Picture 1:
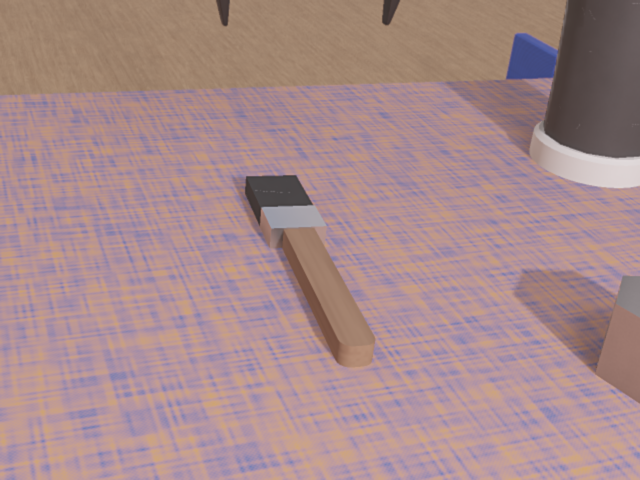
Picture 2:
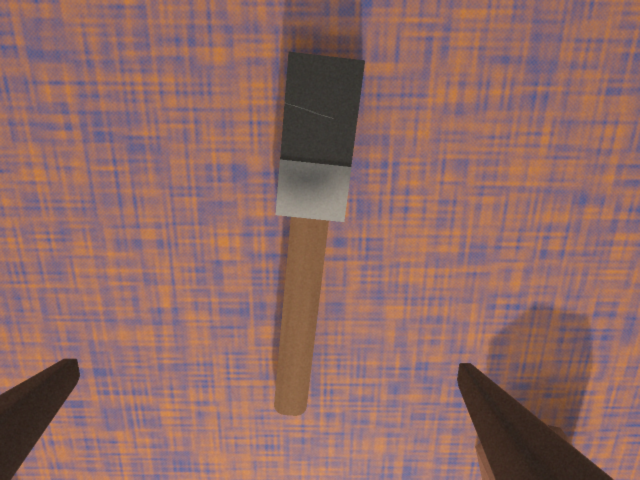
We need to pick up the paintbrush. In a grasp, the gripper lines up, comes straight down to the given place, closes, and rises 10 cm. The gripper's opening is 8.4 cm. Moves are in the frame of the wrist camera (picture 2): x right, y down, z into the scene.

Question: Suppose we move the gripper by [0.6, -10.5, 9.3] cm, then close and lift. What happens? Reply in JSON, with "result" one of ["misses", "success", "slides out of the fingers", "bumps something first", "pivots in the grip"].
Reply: {"result": "success"}

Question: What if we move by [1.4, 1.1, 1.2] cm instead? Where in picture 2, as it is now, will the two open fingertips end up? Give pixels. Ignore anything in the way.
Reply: [162, 399] and [500, 403]

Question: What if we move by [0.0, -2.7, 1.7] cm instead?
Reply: [113, 243] and [438, 248]

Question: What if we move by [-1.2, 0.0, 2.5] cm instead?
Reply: [83, 341] and [387, 345]

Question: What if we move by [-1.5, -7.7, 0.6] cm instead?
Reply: [31, 31] and [388, 38]

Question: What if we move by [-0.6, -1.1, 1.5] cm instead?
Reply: [87, 308] and [415, 313]

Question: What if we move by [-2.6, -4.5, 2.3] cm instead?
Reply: [28, 177] and [336, 182]
